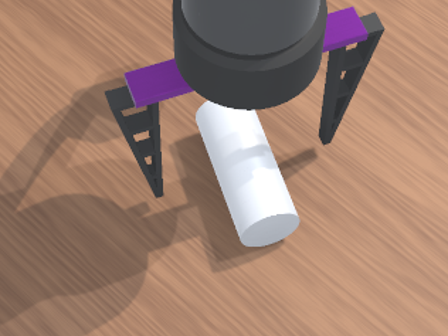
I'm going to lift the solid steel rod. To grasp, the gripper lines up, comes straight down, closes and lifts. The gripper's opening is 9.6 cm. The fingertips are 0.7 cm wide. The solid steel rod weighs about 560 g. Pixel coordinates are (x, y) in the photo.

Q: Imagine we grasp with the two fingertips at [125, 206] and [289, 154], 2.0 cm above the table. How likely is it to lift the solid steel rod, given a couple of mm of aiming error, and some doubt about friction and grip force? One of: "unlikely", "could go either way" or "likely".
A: could go either way
